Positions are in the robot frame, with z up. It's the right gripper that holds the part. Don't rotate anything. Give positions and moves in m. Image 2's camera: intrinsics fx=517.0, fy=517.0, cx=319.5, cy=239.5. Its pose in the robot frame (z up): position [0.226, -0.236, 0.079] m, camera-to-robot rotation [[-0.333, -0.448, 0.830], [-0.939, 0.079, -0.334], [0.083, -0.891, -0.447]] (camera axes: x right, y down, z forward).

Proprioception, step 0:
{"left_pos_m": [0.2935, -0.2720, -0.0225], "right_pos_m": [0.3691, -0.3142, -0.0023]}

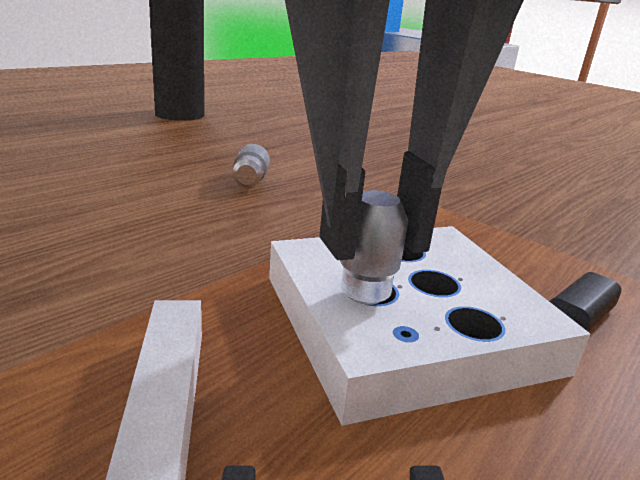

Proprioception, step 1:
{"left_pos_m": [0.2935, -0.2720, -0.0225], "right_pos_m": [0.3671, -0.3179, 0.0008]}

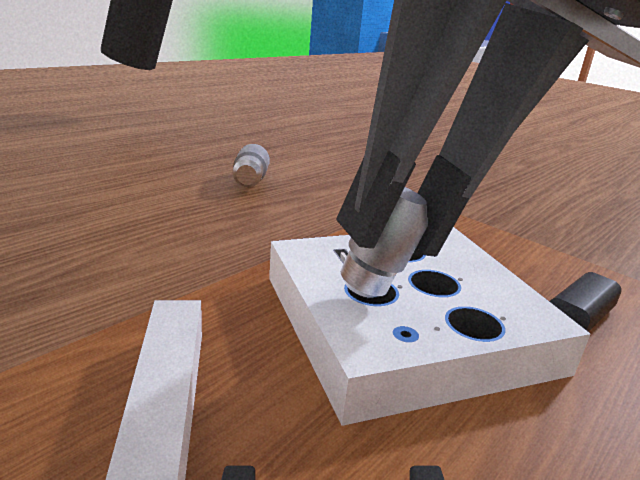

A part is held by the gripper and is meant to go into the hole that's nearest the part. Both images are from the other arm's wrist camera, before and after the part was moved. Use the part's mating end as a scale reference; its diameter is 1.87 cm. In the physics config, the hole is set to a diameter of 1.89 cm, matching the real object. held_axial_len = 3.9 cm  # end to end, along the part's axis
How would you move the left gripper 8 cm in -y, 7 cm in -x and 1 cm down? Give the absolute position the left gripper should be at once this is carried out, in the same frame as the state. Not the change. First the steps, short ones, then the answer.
Now at [0.2935, -0.2720, -0.0225]
Move by [-0.0700, -0.0800, -0.0100]
x: 0.2935 - 0.0700 = 0.2235
y: -0.2720 - 0.0800 = -0.3520
z: -0.0225 - 0.0100 = -0.0325
Answer: [0.2235, -0.3520, -0.0325]
